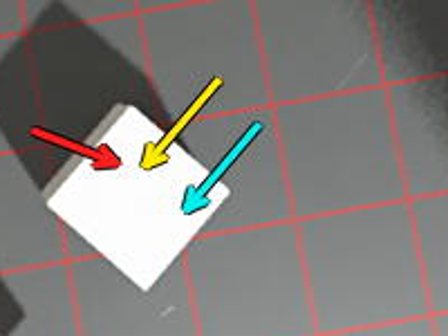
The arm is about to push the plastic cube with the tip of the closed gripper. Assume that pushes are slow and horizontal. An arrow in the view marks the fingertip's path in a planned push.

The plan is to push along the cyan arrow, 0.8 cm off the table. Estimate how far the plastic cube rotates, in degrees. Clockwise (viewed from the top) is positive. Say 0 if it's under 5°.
17
